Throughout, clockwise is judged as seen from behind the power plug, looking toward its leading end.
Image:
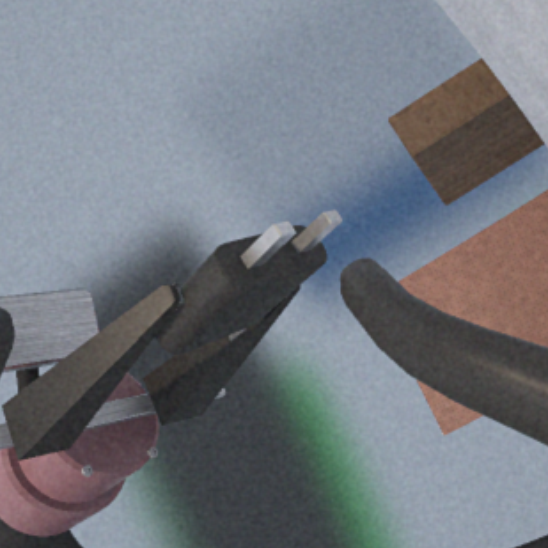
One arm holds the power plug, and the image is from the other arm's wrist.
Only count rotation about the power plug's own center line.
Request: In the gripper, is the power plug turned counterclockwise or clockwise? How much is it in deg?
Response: 9 degrees clockwise
